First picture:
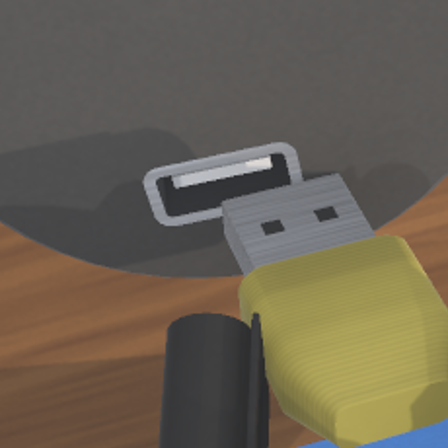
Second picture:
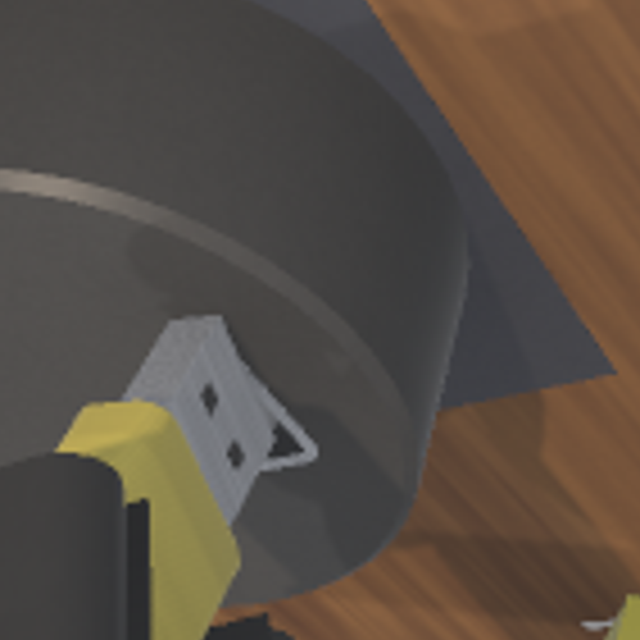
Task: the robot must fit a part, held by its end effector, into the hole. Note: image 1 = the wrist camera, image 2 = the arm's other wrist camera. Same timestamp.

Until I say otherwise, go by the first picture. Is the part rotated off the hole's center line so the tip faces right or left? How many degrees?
Left, 13 deg
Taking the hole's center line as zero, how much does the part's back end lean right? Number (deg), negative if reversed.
13
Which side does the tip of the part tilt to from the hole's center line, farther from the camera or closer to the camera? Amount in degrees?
Farther, 1 deg
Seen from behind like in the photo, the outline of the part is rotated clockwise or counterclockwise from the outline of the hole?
clockwise
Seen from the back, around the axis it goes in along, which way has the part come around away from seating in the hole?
Clockwise
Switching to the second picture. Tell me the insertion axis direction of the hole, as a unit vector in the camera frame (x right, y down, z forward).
[0.27, -0.85, 0.45]
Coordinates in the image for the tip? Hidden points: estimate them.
(224, 380)
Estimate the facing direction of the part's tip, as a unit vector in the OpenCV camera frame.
[0.40, -0.72, 0.57]
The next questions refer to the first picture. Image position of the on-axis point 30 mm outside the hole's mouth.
(253, 418)
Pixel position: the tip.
(281, 203)
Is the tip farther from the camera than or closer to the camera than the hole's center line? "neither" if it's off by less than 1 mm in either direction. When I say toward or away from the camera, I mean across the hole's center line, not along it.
Farther
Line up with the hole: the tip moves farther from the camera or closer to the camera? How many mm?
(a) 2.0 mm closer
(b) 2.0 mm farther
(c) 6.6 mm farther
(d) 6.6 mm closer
a
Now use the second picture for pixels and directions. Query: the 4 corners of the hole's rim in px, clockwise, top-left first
(166, 366), (219, 353), (307, 452), (255, 462)
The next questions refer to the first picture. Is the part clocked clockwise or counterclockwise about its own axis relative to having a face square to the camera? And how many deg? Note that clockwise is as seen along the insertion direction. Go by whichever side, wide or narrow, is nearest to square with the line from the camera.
Clockwise, 19 deg
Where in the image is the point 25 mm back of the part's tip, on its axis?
(374, 375)
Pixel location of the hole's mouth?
(224, 185)
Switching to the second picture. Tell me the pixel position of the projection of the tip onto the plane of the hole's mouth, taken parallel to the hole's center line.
(229, 365)
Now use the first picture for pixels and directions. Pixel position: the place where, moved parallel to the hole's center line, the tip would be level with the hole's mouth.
(279, 193)
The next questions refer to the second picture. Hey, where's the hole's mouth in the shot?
(238, 410)
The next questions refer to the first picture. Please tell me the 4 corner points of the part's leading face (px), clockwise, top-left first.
(220, 199), (338, 171), (339, 207), (224, 236)
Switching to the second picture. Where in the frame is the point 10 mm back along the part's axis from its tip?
(174, 468)
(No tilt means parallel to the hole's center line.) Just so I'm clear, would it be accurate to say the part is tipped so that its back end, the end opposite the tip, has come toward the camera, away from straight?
Yes
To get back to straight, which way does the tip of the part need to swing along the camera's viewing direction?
Toward the camera
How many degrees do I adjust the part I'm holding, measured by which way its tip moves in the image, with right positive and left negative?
-9°
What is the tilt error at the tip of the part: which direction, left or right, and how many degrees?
Right, 9°
